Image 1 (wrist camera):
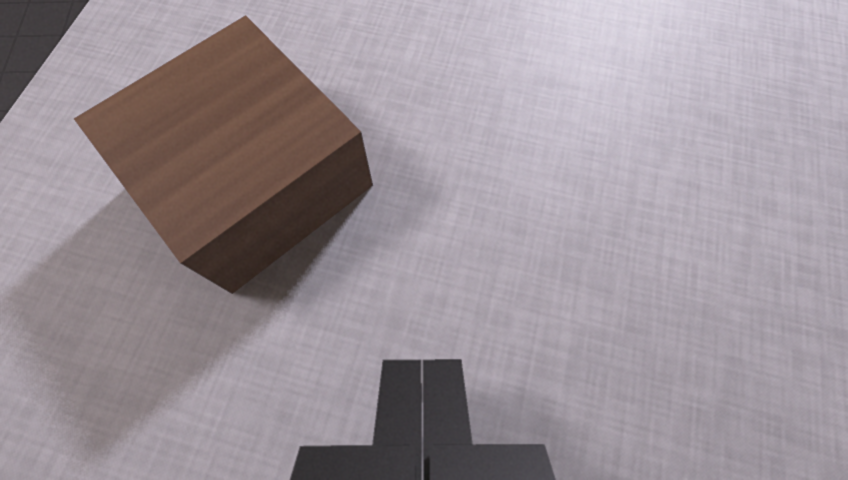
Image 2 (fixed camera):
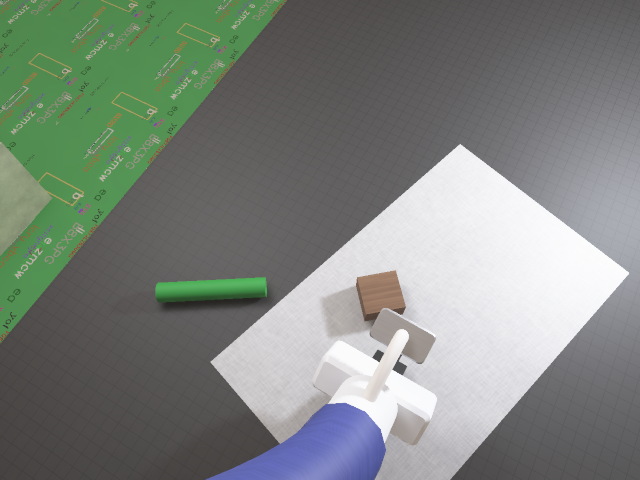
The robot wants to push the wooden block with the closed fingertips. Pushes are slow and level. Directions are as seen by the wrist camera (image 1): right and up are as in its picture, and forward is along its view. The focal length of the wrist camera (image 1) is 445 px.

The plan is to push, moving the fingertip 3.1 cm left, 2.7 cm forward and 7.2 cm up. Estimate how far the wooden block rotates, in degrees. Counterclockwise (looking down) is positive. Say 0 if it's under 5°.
31

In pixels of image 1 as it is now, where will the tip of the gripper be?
(313, 111)

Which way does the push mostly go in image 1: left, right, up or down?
up

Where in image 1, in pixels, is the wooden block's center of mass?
(238, 155)
